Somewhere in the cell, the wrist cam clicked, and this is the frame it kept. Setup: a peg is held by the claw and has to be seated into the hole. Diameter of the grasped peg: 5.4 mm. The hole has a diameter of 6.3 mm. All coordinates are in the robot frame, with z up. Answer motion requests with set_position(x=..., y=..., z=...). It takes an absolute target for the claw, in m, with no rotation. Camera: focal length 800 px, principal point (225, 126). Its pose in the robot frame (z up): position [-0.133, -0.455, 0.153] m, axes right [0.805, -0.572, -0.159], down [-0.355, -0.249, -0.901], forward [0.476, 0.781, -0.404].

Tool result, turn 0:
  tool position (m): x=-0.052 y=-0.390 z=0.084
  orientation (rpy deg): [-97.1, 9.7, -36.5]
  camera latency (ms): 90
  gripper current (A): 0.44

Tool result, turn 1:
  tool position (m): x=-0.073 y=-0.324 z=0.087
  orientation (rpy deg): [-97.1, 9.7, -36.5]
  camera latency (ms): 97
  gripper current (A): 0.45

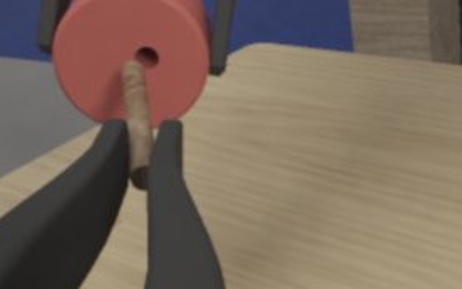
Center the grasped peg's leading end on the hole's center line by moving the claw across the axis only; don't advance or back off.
set_position(x=-0.071, y=-0.325, z=0.087)
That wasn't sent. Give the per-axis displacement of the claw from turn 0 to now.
x=-0.021 y=0.066 z=0.003
